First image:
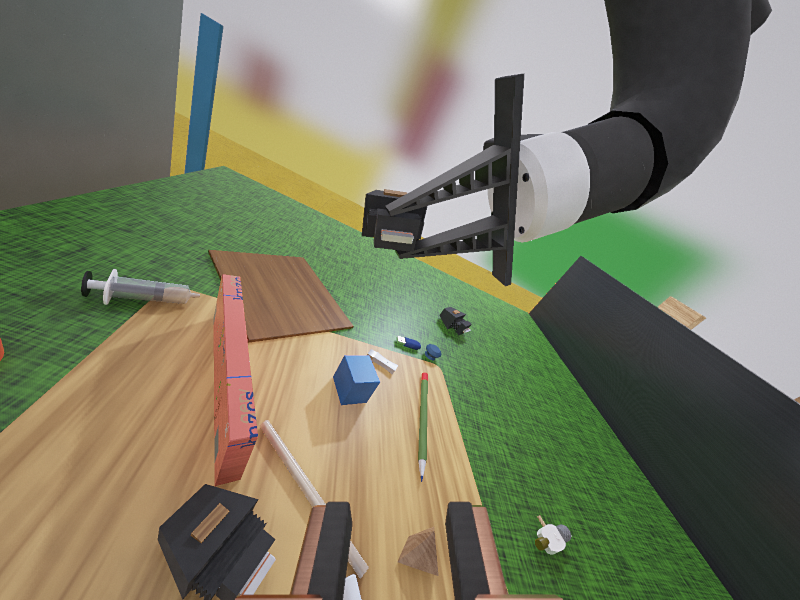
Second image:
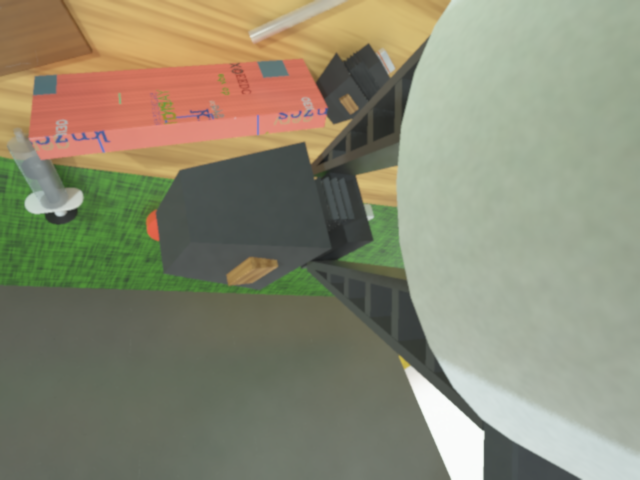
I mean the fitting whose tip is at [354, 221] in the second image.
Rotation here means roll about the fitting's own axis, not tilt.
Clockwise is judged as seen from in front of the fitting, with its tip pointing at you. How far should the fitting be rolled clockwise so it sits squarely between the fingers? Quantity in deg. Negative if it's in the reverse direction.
-20.7
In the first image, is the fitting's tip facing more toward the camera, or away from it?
Toward
